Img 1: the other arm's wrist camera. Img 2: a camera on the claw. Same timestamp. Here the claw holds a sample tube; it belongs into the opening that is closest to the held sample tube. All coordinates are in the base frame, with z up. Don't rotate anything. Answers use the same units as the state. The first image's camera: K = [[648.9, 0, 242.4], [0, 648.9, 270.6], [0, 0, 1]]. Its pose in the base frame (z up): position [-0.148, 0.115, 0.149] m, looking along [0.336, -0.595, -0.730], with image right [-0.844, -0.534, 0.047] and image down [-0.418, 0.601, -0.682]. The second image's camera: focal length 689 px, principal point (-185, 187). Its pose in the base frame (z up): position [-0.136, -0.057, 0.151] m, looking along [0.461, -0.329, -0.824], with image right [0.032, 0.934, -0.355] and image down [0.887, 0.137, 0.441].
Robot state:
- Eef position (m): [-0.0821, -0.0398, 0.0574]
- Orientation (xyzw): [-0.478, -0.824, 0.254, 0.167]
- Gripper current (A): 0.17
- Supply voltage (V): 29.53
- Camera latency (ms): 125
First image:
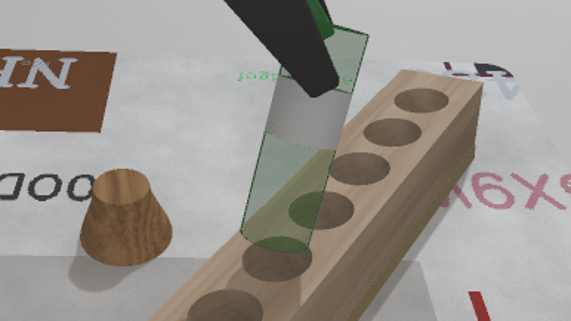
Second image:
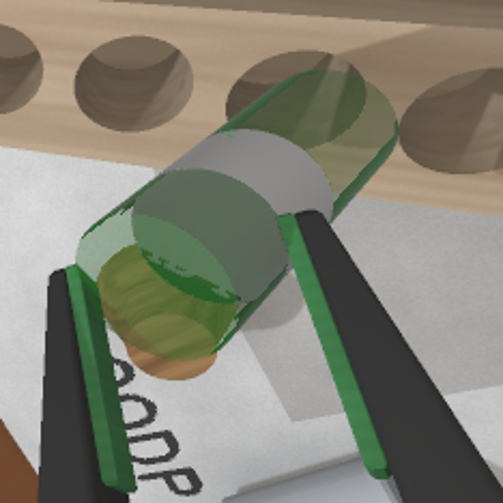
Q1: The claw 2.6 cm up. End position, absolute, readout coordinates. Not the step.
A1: [-0.0821, -0.0398, 0.0834]
